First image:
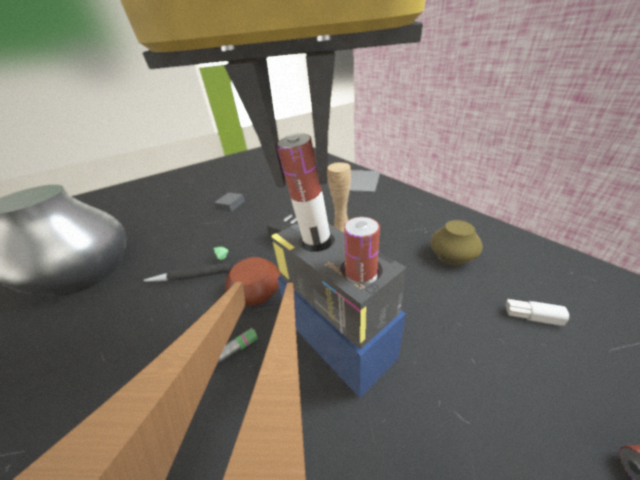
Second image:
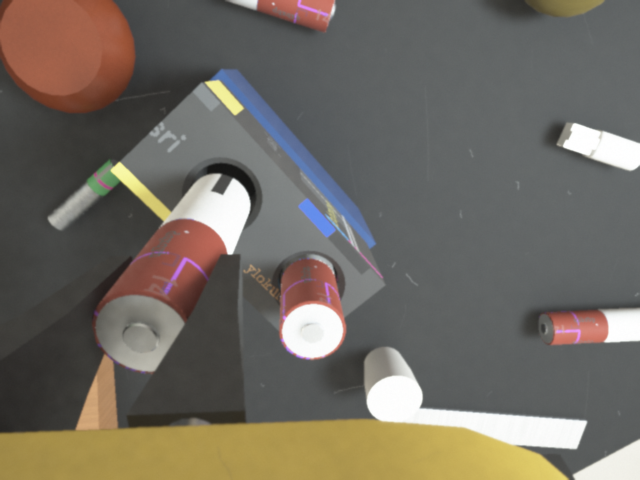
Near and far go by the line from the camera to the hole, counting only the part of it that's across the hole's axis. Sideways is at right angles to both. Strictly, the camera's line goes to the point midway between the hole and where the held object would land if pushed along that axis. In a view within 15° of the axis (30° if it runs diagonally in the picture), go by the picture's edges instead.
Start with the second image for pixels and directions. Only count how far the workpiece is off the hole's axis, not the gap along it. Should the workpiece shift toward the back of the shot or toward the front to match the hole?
Toward the front
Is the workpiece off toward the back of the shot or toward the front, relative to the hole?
Toward the back
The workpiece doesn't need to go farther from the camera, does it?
No, it doesn't.
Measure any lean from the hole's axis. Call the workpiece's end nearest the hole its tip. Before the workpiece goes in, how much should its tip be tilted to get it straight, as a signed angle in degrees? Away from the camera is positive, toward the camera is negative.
+7.5°
